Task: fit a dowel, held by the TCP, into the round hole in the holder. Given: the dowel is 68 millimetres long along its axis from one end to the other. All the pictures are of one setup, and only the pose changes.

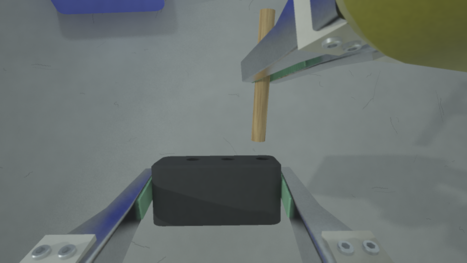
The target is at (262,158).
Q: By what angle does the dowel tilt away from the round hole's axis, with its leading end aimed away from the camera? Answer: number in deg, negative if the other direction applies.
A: 6
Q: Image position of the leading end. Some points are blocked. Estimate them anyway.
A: (258,140)
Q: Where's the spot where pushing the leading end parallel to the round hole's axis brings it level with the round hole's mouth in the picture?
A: (258,159)
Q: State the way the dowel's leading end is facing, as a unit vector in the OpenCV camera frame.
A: [-0.05, 0.98, 0.20]

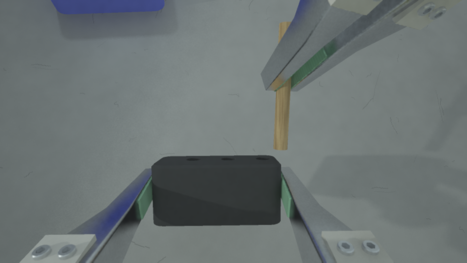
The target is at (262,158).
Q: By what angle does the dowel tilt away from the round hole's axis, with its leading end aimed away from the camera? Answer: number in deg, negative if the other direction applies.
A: 3
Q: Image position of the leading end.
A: (280,148)
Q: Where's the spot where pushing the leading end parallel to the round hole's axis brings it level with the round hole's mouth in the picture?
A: (280,158)
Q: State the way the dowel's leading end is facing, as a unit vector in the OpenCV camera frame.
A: [-0.02, 0.99, 0.14]

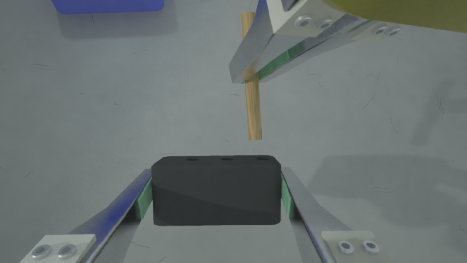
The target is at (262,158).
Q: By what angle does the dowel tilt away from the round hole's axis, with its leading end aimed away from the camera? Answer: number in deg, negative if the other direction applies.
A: 2
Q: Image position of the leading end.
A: (255,139)
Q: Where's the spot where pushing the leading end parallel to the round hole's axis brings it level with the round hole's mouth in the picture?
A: (255,158)
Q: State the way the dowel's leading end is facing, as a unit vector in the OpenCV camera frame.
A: [0.07, 0.99, 0.12]

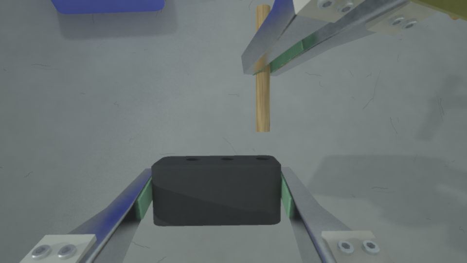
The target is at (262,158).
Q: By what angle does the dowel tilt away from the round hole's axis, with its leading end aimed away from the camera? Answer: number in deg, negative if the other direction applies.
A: 0
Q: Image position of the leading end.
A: (262,131)
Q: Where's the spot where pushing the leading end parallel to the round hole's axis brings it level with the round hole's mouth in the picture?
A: (262,158)
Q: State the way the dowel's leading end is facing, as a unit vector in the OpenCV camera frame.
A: [0.01, 1.00, 0.09]

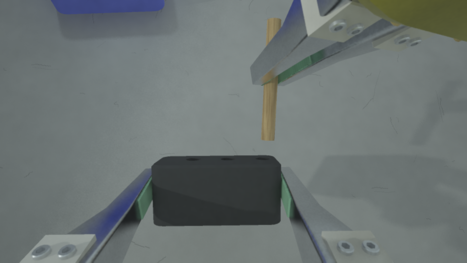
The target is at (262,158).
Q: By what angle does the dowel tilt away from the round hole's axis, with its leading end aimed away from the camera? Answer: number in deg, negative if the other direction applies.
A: 1
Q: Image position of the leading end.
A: (267,139)
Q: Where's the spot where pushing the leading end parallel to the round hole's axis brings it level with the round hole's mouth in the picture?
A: (267,156)
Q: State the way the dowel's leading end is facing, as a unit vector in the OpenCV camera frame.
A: [-0.04, 0.99, 0.11]

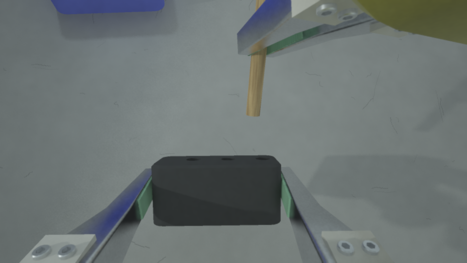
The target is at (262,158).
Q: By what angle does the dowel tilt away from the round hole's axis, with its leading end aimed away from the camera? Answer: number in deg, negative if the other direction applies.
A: 11
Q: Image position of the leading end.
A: (252,114)
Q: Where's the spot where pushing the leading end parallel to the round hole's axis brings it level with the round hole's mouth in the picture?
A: (252,158)
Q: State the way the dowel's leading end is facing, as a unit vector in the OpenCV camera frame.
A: [-0.07, 0.96, 0.28]

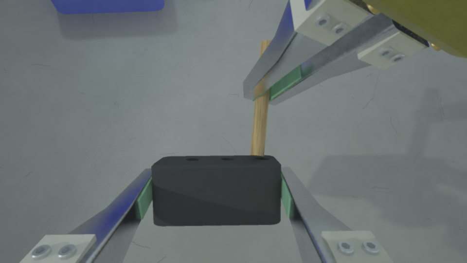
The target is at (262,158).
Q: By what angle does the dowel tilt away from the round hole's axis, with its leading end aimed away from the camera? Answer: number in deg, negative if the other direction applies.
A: -13
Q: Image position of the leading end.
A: (256,155)
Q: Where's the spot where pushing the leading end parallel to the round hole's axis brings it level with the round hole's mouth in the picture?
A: (256,159)
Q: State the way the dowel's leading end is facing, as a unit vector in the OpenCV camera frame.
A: [-0.10, 0.99, -0.13]

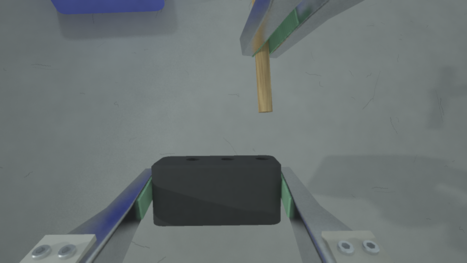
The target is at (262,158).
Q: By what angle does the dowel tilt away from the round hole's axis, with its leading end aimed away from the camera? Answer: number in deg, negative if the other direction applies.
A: -5
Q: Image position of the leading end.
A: (265,112)
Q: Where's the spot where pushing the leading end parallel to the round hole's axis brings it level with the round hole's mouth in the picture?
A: (265,159)
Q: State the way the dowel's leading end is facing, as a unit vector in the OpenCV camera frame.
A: [0.06, 1.00, -0.01]
